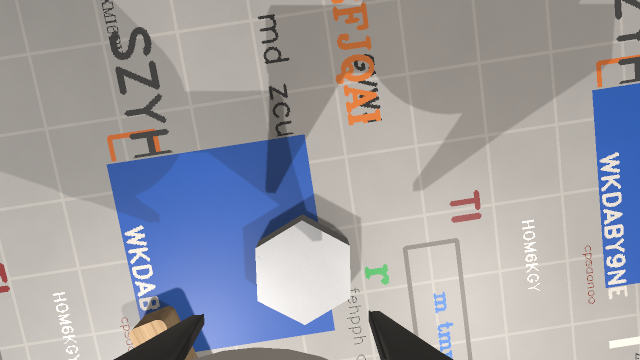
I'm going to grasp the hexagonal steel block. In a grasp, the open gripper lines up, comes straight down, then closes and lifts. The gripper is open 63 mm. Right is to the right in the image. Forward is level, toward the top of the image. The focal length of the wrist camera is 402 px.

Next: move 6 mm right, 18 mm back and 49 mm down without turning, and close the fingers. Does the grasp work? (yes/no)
no
